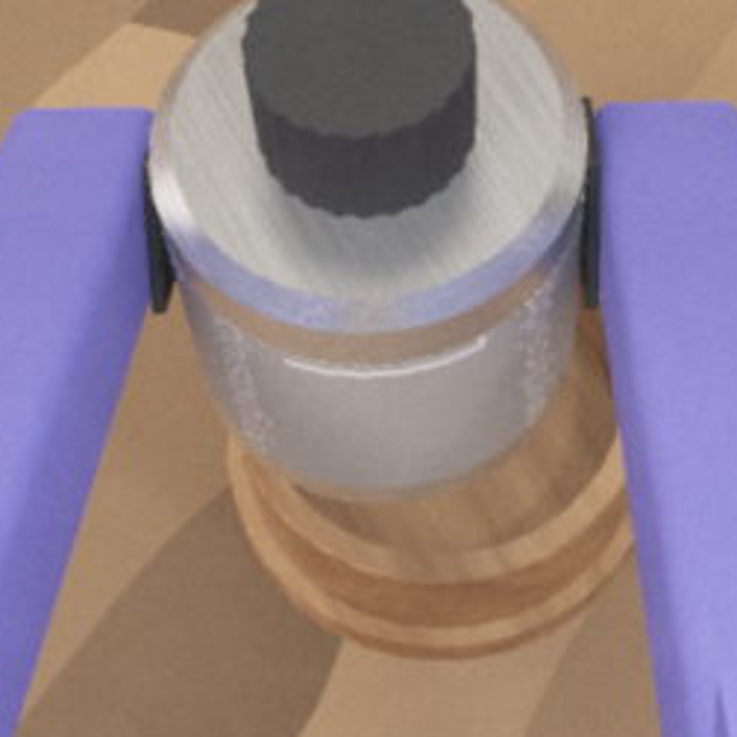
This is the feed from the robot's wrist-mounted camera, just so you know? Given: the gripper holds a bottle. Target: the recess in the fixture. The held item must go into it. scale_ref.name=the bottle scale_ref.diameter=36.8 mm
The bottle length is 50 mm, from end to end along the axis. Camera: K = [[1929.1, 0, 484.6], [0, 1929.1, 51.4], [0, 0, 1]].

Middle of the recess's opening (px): (441, 377)
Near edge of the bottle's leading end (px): (396, 492)
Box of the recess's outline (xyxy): [258, 219, 624, 553]
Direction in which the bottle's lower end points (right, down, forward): [0.01, 0.58, 0.81]
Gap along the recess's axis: 21.0 mm
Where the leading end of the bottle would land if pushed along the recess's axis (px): (396, 424)
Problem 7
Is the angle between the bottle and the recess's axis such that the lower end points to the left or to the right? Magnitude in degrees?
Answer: 0 degrees
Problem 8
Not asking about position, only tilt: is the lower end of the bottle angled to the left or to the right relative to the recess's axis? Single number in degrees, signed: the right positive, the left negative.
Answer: 0
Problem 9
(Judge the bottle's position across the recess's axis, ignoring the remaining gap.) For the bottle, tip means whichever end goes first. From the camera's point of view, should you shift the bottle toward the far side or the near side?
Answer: The far side
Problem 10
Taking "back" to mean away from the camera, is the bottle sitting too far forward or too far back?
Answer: too far forward
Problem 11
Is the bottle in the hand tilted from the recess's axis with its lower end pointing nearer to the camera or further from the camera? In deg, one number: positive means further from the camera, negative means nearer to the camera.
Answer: -1
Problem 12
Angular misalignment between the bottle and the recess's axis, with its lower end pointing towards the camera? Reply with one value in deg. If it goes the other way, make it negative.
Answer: +1
